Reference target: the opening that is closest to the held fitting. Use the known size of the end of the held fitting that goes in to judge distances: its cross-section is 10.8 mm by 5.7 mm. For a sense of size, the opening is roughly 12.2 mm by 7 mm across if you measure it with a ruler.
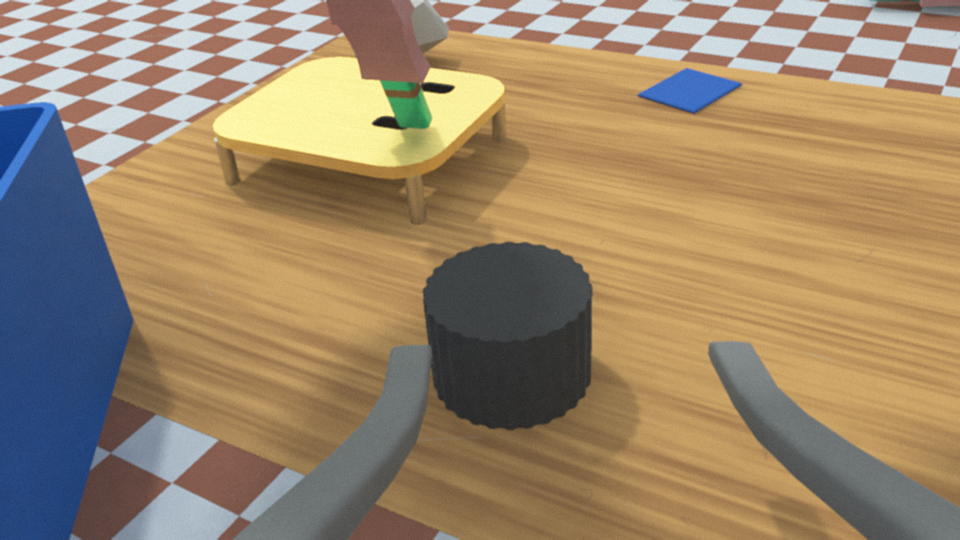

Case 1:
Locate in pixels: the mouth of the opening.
x=392, y=122

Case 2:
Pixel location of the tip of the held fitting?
x=415, y=121

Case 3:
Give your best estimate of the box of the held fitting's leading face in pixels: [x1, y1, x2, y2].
[397, 114, 433, 129]

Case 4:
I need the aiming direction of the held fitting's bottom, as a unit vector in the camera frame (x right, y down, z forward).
[0.23, 0.57, 0.79]

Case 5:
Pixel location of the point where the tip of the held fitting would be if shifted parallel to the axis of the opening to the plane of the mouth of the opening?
x=416, y=127

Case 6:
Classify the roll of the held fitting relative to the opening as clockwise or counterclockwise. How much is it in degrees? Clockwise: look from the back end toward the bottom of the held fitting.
Counterclockwise, 5°

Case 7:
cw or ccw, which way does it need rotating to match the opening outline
cw

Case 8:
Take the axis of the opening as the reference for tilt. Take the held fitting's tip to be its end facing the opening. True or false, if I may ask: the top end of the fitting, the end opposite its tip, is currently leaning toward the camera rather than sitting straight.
True

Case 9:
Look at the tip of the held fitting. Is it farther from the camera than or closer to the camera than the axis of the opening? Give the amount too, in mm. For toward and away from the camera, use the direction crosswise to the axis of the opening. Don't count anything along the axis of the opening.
Closer, 5 mm

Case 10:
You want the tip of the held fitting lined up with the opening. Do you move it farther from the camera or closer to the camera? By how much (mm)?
Farther, 5 mm

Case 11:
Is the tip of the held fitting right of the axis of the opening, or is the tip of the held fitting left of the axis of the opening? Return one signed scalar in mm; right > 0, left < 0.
7

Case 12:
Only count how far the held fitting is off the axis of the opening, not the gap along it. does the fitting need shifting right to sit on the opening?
no
